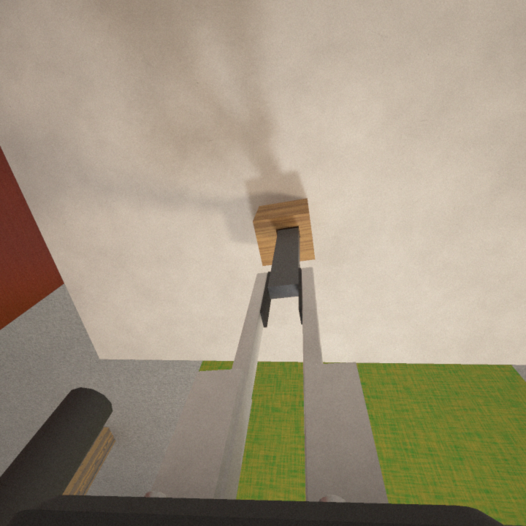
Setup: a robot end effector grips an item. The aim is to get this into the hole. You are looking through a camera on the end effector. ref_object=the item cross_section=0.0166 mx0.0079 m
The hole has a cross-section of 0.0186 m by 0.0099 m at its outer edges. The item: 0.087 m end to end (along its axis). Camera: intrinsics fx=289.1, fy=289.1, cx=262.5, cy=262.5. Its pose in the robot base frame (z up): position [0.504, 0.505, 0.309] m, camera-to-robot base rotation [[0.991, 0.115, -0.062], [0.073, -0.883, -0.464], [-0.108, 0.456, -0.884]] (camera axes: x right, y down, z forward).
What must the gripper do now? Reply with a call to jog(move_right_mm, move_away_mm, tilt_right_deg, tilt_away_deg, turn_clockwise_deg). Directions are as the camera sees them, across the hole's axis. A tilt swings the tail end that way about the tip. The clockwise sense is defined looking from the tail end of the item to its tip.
jog(-0.7, 0.2, 0, 0, 0)
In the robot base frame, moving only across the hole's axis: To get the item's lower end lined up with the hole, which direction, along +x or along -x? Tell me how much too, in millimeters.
0.7 mm -x
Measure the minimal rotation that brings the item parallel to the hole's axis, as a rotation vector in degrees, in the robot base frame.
[0, 0, 0]
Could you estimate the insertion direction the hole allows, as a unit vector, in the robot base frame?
[0.00, 0.00, -1.00]
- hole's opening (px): [288, 233]
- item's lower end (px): [288, 233]
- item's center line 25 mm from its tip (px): [287, 246]
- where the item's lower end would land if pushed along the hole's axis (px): [288, 233]
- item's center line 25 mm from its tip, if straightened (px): [287, 246]
